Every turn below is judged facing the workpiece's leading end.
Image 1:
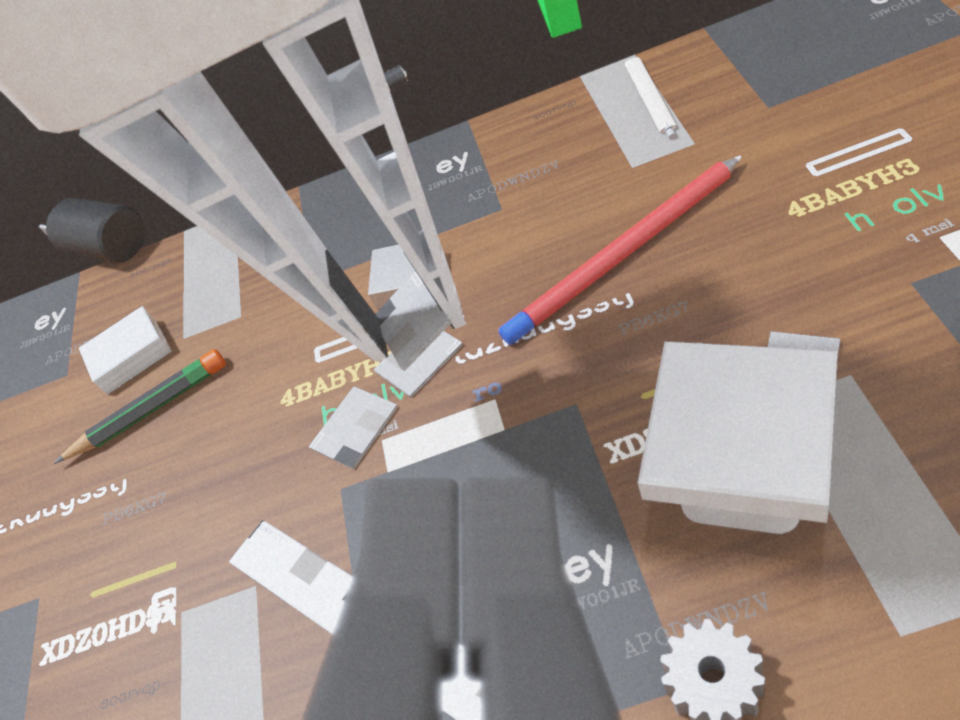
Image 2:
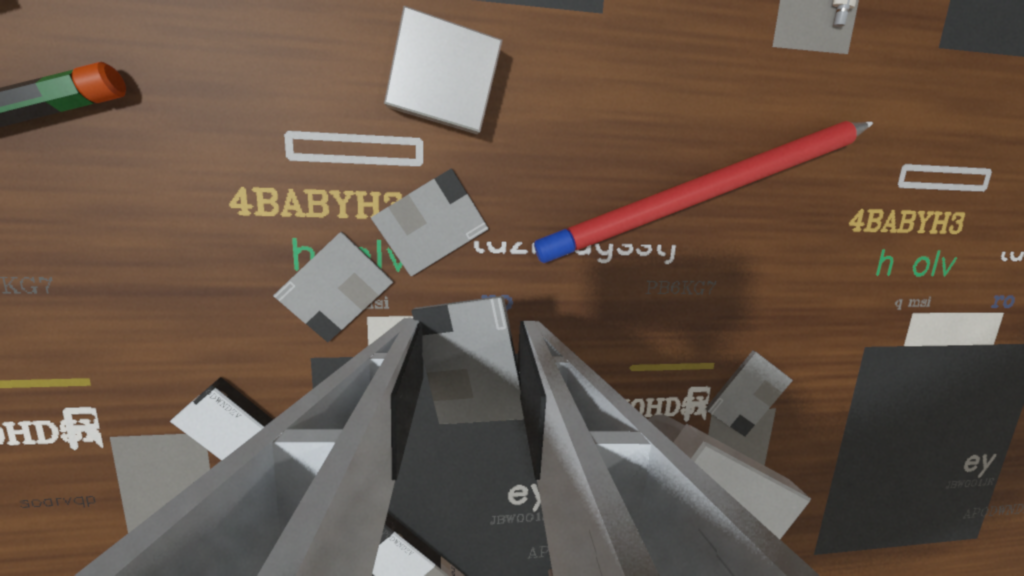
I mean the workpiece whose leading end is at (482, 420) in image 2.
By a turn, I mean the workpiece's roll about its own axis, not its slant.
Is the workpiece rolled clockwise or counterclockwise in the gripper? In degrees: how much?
counterclockwise, 18 deg
